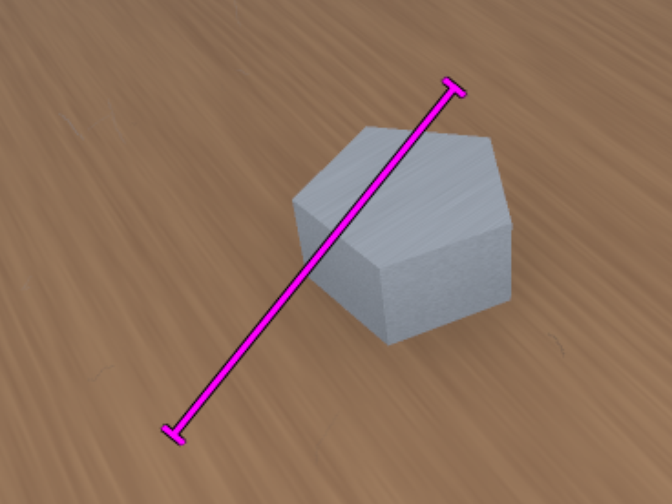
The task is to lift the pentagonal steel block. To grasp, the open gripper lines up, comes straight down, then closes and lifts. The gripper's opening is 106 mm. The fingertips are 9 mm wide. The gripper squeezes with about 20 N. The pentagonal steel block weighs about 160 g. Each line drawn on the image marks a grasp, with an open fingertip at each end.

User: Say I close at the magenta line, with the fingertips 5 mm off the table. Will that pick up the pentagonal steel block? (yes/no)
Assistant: yes
